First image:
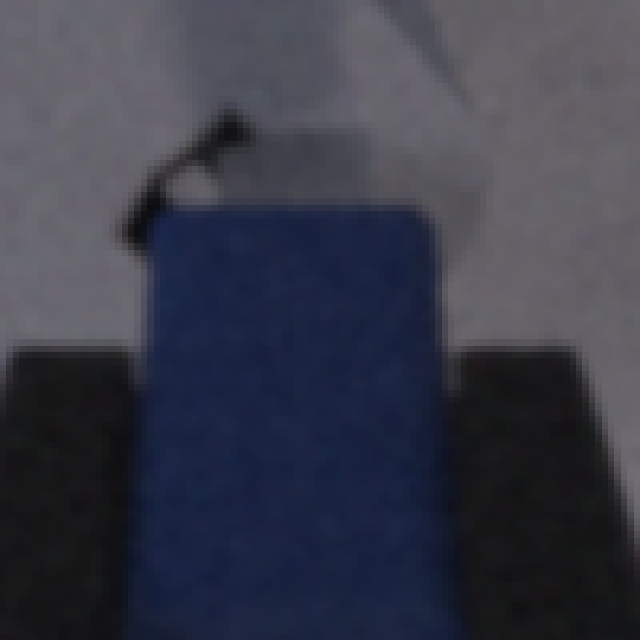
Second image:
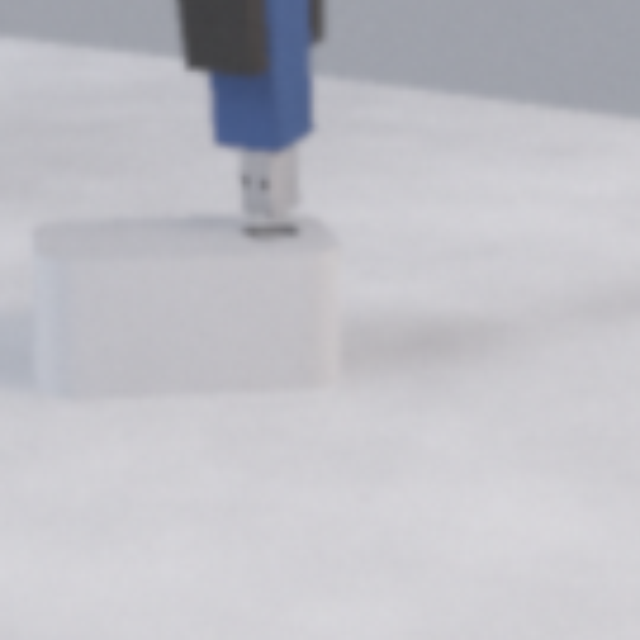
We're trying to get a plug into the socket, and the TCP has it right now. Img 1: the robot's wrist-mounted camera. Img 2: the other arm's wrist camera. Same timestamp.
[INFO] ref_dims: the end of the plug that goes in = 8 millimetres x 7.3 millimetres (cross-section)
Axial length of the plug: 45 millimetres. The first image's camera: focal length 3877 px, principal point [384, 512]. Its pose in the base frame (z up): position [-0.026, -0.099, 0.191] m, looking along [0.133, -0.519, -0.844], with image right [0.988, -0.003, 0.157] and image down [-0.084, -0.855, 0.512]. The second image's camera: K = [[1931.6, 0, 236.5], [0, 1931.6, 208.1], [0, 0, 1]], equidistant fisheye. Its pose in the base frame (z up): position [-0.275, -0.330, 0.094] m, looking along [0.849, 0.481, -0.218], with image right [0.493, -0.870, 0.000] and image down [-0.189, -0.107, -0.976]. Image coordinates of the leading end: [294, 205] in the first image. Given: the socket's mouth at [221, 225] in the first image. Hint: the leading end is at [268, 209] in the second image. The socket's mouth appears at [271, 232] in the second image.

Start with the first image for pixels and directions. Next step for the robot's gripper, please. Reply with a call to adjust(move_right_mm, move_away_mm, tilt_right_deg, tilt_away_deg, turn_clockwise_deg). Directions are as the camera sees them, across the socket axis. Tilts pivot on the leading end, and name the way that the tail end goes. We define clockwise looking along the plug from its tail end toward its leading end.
adjust(-3.7, 1.5, 8, 1, -38)
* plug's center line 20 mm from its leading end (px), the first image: [294, 415]
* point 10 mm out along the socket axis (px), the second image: [271, 171]
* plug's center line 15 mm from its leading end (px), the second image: [263, 121]
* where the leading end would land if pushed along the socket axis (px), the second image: [268, 226]
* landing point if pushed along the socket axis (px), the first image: [285, 178]

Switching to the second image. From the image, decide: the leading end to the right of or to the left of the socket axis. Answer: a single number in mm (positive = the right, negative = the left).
-0.5
